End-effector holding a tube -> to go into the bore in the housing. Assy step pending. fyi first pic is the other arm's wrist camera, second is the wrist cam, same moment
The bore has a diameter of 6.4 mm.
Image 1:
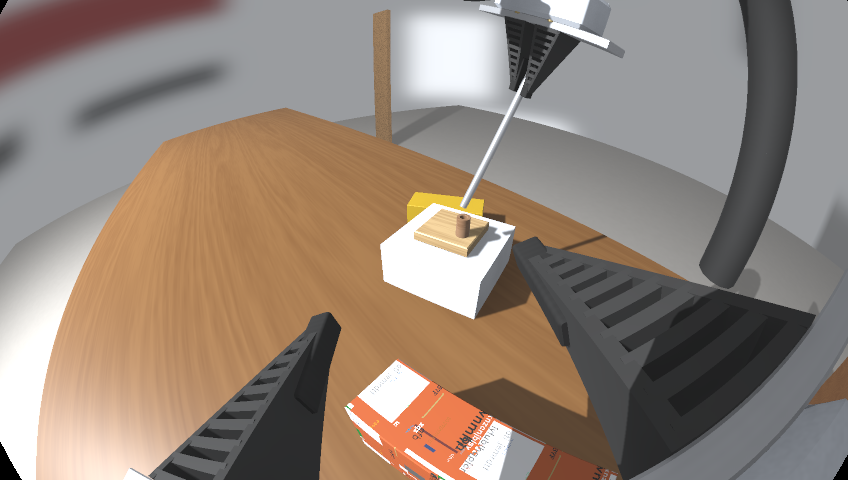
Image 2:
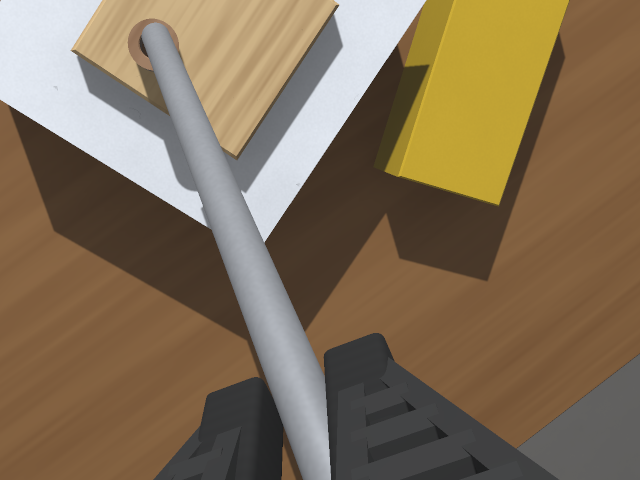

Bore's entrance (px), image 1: [463, 217]
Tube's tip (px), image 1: [462, 206]
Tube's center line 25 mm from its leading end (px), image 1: [476, 179]
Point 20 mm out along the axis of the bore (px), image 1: [465, 195]
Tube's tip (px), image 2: [155, 36]
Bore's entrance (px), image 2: [153, 44]
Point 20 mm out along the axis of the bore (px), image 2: [150, 38]
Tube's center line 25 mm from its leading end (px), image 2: [175, 84]
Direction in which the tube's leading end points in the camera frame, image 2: [-0.33, -0.60, 0.73]
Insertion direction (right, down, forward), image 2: [-0.21, -0.22, 0.95]
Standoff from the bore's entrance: 9.2 mm
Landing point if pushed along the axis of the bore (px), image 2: [156, 39]
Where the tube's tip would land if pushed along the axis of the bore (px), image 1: [462, 216]
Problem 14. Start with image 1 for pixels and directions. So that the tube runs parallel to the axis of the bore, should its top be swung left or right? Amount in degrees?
22° left
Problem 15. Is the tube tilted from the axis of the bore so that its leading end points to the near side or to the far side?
Near side
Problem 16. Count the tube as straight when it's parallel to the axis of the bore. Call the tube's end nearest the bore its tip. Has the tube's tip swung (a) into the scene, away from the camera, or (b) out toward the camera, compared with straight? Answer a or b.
b
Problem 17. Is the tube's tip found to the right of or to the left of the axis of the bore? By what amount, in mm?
1.4 mm left
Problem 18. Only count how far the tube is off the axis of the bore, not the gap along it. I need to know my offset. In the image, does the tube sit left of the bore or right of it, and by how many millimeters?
Left of it, 1.4 mm
